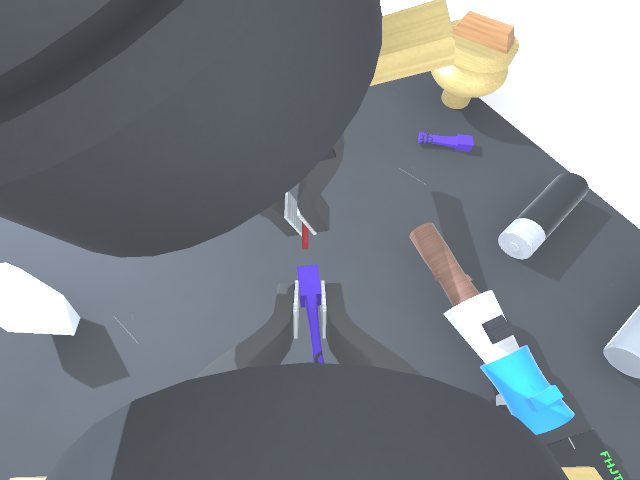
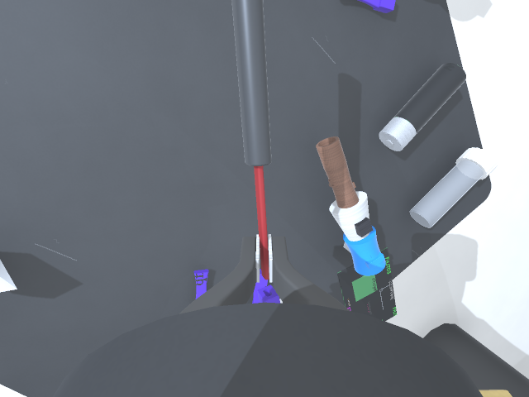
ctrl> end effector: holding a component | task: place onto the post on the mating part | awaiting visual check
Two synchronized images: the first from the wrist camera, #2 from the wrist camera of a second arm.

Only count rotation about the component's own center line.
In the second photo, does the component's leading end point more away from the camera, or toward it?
Toward
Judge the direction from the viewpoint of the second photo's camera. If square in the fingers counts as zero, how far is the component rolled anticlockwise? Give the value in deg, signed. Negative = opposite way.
0
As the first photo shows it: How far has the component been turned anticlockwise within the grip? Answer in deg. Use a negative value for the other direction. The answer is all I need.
0
